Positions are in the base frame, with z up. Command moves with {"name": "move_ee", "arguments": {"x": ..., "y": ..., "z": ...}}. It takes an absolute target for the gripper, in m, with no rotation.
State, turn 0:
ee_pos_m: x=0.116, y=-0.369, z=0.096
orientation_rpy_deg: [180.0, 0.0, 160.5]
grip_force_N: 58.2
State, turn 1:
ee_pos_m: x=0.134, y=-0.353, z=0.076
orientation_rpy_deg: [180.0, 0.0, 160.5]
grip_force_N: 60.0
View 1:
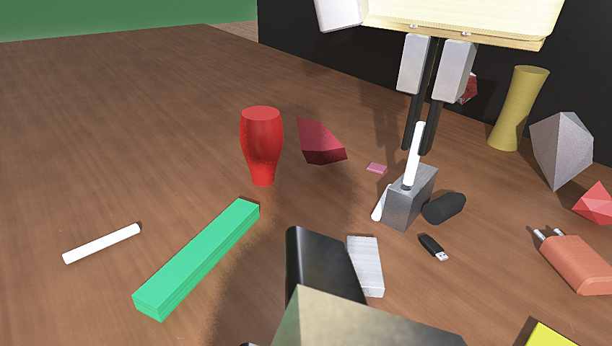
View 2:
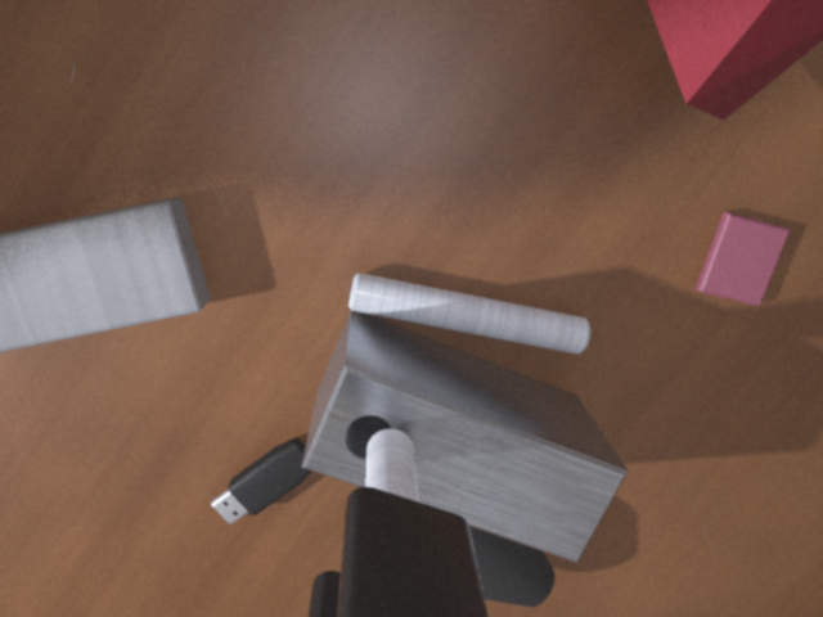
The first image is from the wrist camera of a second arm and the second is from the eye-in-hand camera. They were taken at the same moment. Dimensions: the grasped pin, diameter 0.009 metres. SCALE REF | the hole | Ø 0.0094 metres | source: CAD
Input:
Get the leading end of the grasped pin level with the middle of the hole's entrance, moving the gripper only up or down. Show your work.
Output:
Now at x=0.134, y=-0.353, z=0.076
Move by x=0.000, y=0.000, z=-0.002
x: 0.134 + 0.000 = 0.134
y: -0.353 + 0.000 = -0.353
z: 0.076 - 0.002 = 0.074
Final answer: {"name": "move_ee", "arguments": {"x": 0.134, "y": -0.353, "z": 0.074}}

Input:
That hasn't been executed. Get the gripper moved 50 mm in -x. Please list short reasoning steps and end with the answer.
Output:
Now at x=0.134, y=-0.353, z=0.076
Move by x=-0.050, y=0.000, z=0.000
x: 0.134 - 0.050 = 0.084
y: -0.353 + 0.000 = -0.353
z: 0.076 + 0.000 = 0.076
Final answer: {"name": "move_ee", "arguments": {"x": 0.084, "y": -0.353, "z": 0.076}}
